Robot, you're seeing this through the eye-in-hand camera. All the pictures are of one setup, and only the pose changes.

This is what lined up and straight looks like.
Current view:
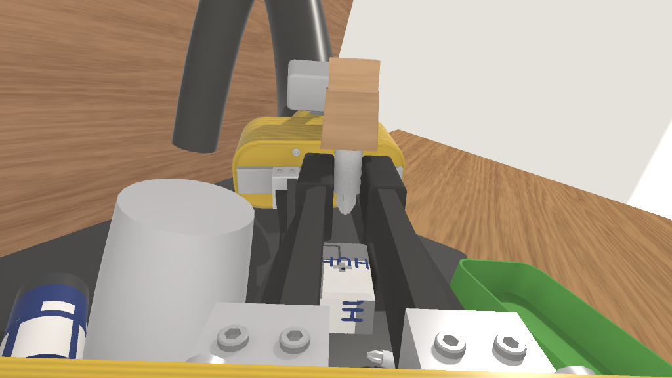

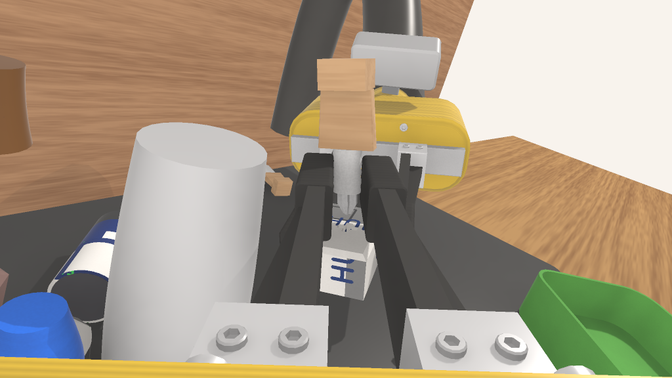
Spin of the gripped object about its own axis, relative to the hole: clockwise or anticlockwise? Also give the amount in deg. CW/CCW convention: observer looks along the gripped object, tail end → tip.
0 deg
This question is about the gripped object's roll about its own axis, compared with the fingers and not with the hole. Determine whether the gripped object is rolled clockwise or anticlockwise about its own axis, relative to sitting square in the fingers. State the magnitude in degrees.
17 deg clockwise
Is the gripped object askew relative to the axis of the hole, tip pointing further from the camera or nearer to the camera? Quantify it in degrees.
1 deg nearer
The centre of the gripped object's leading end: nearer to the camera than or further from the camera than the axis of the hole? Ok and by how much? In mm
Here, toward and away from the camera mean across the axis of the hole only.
4.9 mm further
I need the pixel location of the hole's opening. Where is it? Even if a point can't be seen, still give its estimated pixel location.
(347, 227)
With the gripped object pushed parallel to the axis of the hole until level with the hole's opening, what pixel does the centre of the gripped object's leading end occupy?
(346, 221)
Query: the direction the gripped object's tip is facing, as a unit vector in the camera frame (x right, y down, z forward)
[0.01, 0.95, 0.31]

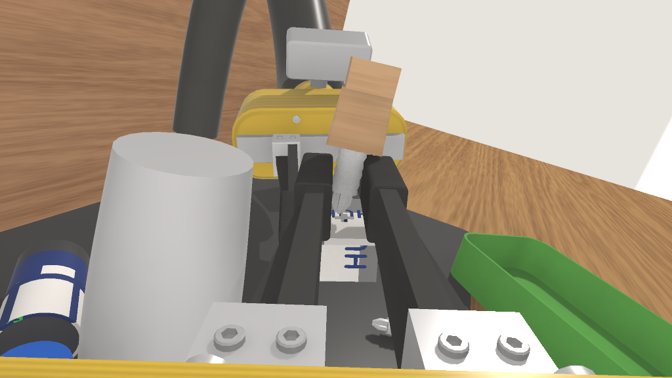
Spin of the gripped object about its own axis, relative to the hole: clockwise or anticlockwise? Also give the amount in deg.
0 deg
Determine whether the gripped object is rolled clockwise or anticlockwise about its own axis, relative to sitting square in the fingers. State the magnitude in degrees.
0 deg
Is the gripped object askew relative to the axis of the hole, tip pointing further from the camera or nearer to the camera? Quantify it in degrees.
1 deg nearer
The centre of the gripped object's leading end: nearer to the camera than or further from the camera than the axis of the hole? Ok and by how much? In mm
3.6 mm nearer
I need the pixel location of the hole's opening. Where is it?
(344, 217)
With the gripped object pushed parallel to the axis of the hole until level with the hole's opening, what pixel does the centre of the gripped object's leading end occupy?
(338, 221)
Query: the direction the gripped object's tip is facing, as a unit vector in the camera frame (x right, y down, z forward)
[-0.22, 0.93, 0.31]

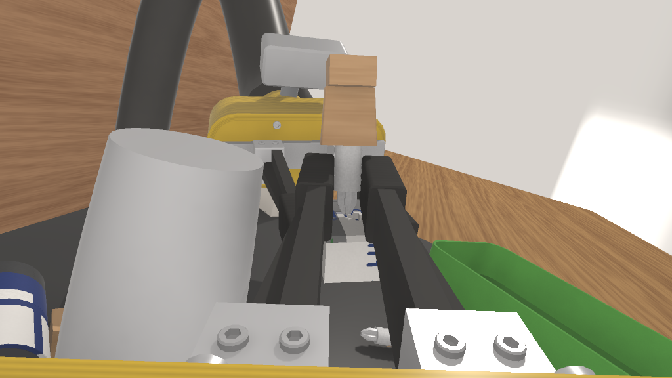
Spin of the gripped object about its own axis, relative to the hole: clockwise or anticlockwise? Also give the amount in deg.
2 deg clockwise
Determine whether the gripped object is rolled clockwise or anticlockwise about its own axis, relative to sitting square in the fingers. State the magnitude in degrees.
6 deg anticlockwise
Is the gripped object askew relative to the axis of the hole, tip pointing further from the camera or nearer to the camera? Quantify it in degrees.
9 deg nearer
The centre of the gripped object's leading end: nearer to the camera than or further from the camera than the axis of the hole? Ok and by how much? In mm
1.6 mm nearer
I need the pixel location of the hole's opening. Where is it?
(357, 216)
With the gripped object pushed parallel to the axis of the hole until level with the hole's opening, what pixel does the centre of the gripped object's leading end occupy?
(346, 217)
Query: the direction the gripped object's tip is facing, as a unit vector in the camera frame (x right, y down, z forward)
[-0.02, 0.99, 0.12]

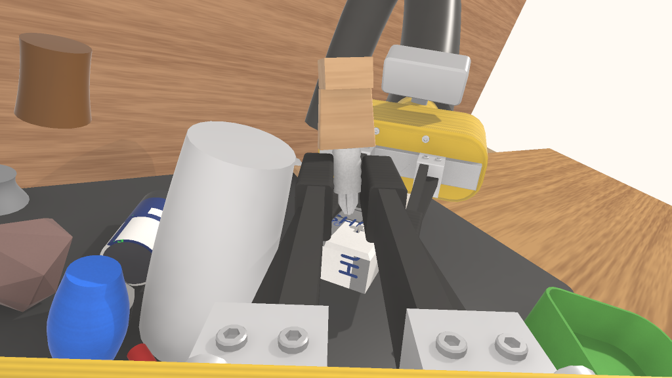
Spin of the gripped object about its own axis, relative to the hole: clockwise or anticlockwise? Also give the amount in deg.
34 deg anticlockwise
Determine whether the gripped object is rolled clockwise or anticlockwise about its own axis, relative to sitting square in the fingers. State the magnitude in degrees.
10 deg anticlockwise
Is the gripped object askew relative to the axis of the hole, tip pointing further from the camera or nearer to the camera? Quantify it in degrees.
5 deg nearer
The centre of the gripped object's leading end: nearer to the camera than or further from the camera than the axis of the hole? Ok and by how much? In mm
14.5 mm nearer
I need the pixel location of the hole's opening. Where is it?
(358, 228)
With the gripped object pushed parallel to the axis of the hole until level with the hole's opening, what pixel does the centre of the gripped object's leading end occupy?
(344, 243)
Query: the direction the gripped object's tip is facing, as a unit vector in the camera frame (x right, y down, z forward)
[0.03, 0.97, 0.26]

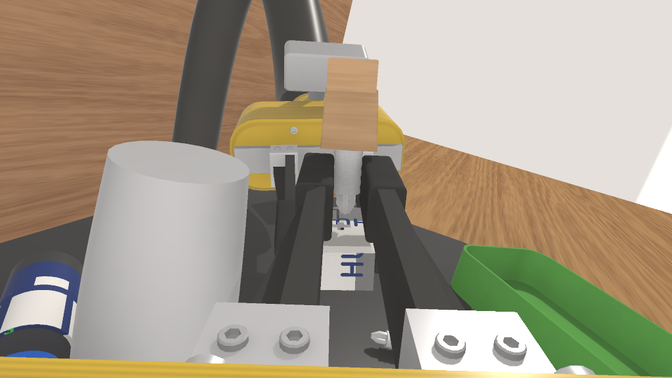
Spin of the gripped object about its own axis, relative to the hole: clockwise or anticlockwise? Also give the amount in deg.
4 deg clockwise
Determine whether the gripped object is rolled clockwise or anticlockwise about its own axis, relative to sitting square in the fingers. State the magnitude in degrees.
4 deg clockwise
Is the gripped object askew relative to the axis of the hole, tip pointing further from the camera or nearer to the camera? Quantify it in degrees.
2 deg further
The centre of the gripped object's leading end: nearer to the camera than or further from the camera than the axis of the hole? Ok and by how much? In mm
1.4 mm nearer
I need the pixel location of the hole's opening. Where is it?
(340, 225)
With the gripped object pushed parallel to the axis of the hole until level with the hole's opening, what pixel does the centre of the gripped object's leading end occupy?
(344, 227)
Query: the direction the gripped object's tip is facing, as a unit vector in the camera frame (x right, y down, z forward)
[-0.05, 0.94, 0.33]

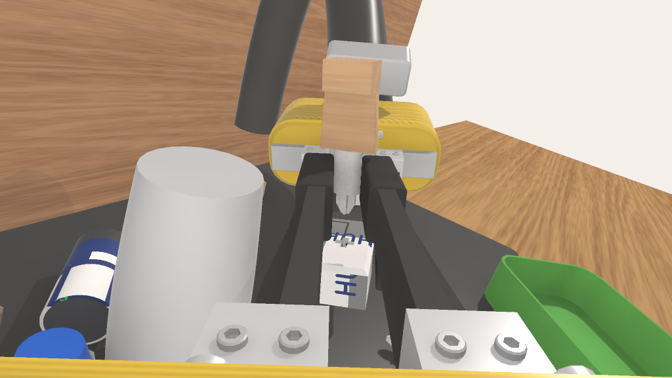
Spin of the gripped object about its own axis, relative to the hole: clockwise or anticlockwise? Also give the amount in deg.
7 deg clockwise
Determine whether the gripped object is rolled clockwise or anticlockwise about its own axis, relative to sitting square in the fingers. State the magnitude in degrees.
18 deg clockwise
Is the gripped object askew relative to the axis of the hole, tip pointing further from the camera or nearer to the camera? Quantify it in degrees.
0 deg
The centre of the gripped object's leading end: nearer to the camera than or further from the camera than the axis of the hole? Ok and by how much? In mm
3.5 mm nearer
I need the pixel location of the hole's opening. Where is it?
(344, 242)
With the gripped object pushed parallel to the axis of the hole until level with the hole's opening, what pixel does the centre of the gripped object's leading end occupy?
(343, 246)
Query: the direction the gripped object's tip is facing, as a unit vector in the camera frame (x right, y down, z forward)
[-0.04, 0.93, 0.36]

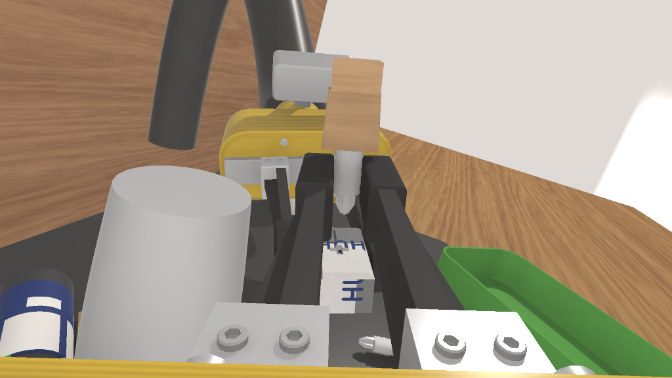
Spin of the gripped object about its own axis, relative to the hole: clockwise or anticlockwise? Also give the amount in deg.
4 deg clockwise
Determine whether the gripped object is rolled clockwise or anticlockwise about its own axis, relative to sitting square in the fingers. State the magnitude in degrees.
0 deg
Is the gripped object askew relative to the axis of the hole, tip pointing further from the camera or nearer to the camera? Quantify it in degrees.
1 deg further
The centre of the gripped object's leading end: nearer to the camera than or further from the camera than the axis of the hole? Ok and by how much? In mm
3.8 mm nearer
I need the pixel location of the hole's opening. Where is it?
(339, 249)
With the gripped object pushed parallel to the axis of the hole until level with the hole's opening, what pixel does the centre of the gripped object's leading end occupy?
(341, 254)
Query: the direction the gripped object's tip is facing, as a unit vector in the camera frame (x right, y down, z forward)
[-0.07, 0.93, 0.35]
